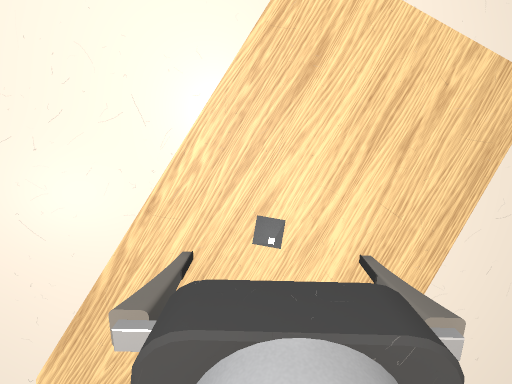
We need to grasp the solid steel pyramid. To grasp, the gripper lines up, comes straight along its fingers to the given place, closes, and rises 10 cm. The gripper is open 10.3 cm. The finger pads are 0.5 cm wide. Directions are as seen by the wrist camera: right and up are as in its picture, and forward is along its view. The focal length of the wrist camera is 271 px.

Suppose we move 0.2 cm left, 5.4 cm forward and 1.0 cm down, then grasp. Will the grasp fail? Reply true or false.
true

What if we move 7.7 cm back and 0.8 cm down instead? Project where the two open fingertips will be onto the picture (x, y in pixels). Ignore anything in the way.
[141, 330] and [447, 338]

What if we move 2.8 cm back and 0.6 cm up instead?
[181, 254] and [379, 259]

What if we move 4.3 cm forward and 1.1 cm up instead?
[206, 228] and [338, 231]

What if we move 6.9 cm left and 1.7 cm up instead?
[82, 227] and [246, 230]

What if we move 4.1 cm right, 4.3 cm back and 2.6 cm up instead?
[259, 221] and [484, 225]

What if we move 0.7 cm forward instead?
[195, 252] and [355, 255]

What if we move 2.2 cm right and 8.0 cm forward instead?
[237, 234] and [349, 237]

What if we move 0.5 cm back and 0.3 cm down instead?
[191, 262] and [362, 265]
